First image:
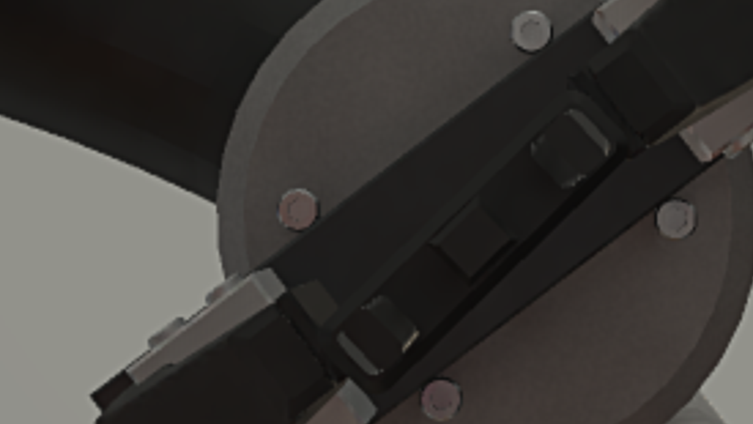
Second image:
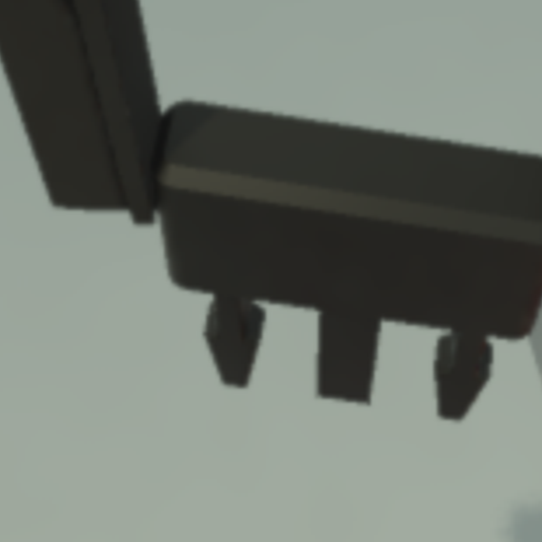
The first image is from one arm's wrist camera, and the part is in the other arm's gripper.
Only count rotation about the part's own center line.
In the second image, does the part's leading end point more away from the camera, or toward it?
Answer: Away

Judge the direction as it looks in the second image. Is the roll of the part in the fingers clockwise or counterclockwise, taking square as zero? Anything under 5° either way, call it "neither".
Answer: Clockwise

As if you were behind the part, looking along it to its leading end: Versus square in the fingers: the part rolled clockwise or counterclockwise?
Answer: Clockwise

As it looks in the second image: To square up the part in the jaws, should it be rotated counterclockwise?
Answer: Yes
